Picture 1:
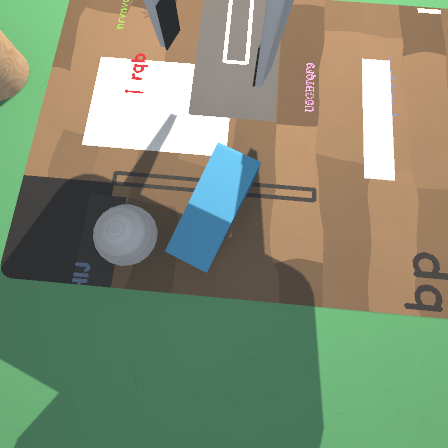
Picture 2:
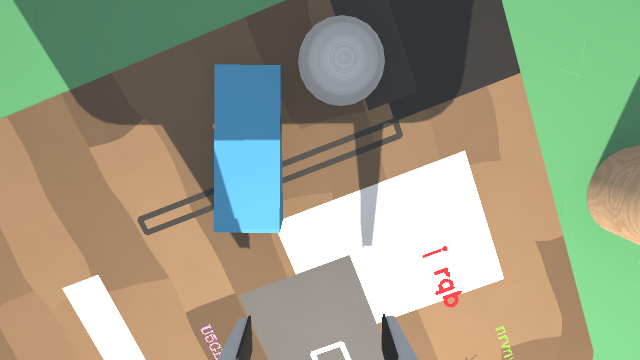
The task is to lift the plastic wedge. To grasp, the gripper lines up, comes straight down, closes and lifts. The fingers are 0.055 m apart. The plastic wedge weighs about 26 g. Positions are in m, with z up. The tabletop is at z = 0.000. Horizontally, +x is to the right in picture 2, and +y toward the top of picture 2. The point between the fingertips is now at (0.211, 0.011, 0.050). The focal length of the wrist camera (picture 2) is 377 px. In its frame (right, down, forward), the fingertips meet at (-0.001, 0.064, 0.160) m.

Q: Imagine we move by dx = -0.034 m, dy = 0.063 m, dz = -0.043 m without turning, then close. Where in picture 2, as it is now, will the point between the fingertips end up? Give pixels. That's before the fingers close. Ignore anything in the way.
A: (247, 167)

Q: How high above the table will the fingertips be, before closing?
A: 0.007 m

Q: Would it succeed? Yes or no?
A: Yes

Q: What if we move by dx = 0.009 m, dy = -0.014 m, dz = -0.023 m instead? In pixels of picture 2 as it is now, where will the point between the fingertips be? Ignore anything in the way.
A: (334, 328)

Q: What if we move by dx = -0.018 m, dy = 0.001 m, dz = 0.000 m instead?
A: (273, 330)

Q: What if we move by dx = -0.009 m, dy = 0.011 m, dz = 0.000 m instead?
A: (296, 307)

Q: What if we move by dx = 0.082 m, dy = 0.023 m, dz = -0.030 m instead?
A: (483, 252)

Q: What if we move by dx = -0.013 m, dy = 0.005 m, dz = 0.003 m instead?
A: (286, 325)
